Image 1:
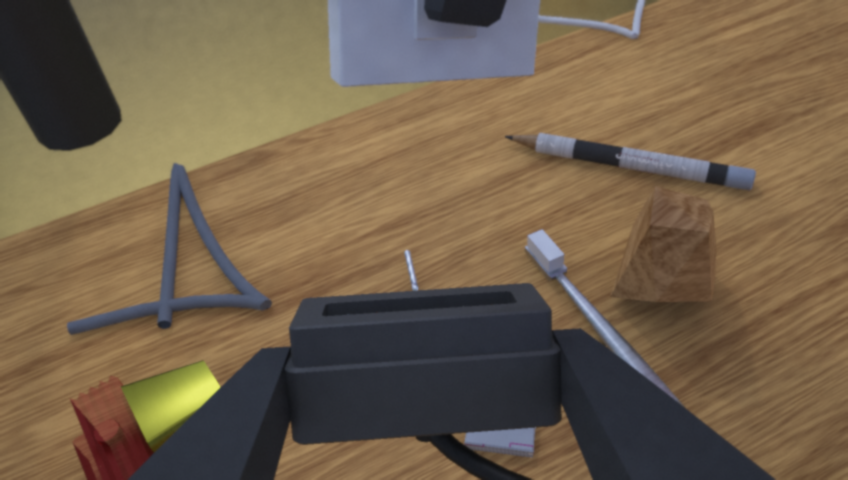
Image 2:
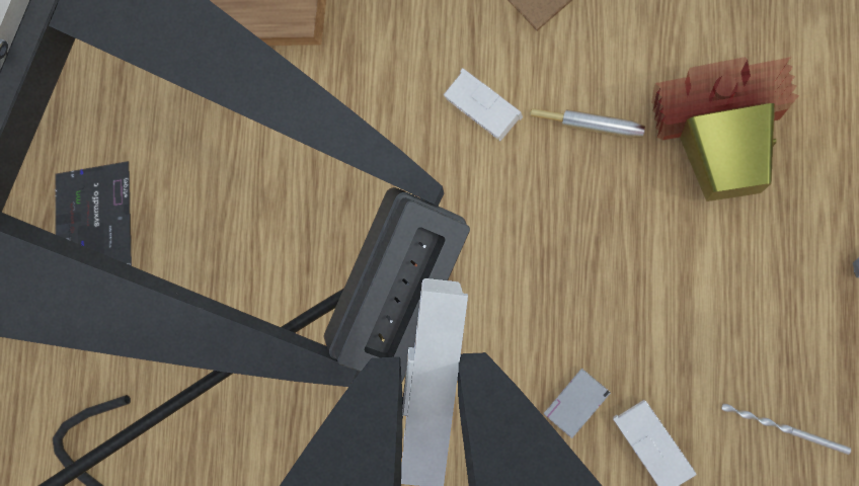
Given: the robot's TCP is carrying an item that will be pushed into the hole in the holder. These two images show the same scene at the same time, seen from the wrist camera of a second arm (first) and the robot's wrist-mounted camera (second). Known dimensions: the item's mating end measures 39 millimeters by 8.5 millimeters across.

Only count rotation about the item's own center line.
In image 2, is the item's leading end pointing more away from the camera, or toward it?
Away
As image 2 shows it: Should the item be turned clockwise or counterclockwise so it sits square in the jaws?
Counterclockwise
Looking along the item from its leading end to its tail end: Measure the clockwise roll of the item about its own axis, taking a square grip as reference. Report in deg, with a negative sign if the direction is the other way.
-9
